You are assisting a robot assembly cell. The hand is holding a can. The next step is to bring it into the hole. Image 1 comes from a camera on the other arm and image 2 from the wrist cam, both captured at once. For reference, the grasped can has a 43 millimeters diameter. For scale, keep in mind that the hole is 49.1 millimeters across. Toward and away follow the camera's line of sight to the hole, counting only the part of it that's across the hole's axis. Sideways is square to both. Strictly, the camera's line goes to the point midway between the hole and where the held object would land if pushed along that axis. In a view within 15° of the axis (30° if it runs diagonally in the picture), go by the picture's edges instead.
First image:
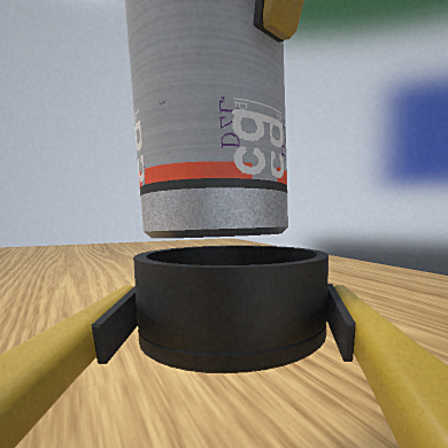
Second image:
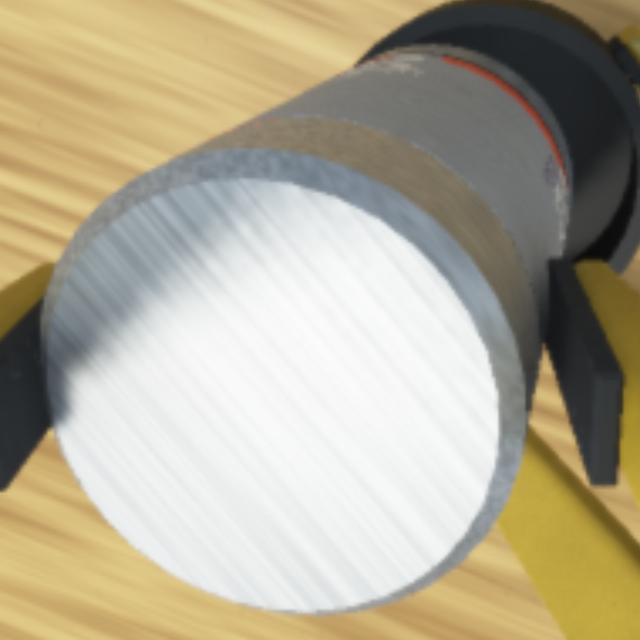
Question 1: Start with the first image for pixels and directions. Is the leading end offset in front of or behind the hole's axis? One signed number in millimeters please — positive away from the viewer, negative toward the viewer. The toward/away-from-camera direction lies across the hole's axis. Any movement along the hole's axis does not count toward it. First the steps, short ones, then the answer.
The first image: leading end at (218, 235), hole at (234, 253)
The second image: leading end at (435, 180), hole at (483, 178)
Let g be the gap along the axis, d the offset away from the first image's camera, and s the offset to the right in the first image
s ≈ -4.6 mm
In the first image it looks 5.5 mm out along the axis: 0.99 g + 0.11 d = 5.5
In the second image it looks -7.0 mm across the axis (right is positive): -0.89 d + 0.45 s = -7.0
Solving: g = 4.9 mm, d = 5.5 mm
=> 5.5

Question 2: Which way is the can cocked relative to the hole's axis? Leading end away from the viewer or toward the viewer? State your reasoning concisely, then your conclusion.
If it were straight, the can would be seen about 87° from end-on
It's seen about 89° from end-on
Its rear end leans 89 - 87 = 2° away from the viewer, so its leading end points toward the viewer
=> Toward

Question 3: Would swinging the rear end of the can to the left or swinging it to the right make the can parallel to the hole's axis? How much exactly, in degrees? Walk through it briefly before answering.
Leading end at (218, 235)
50 mm back along its center line: (209, 62)
If it were straight, that would be at (214, 58)
The difference has a component of 5.4 px to the left
At about 3.55 px/mm, that's 5.4 / 3.55 = 1.5 mm
Its rear end leans asin(1.5 / 50) = 2° that way, so its leading end points to the right
=> 2° right
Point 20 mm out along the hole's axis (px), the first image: (233, 183)
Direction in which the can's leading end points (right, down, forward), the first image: [0.03, 0.99, 0.12]
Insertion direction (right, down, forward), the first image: [0.00, 0.99, 0.16]
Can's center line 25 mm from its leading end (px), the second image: (402, 225)
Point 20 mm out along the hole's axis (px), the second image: (472, 212)
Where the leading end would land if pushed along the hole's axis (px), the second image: (439, 173)
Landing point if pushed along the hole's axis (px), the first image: (219, 251)
